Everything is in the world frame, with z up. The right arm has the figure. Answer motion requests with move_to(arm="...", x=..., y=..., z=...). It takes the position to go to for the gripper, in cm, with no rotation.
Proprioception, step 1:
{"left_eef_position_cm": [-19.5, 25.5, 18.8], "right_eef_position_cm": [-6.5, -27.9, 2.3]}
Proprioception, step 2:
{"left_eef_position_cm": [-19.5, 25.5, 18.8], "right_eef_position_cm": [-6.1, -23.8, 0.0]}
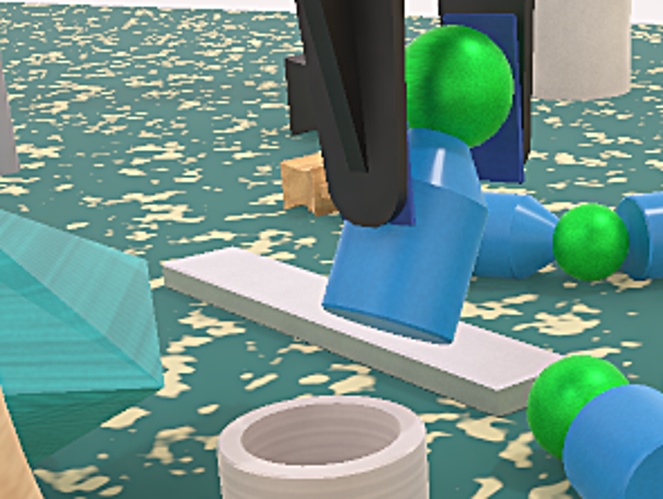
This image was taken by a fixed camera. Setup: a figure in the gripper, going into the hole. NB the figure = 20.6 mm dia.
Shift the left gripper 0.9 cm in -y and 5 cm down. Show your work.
Now at [-19.5, 25.5, 18.8]
Move by [0.0, -0.9, -5.0]
x: -19.5 + 0.0 = -19.5
y: 25.5 - 0.9 = 24.6
z: 18.8 - 5.0 = 13.8
Answer: move_to(arm="left", x=-19.5, y=24.6, z=13.8)
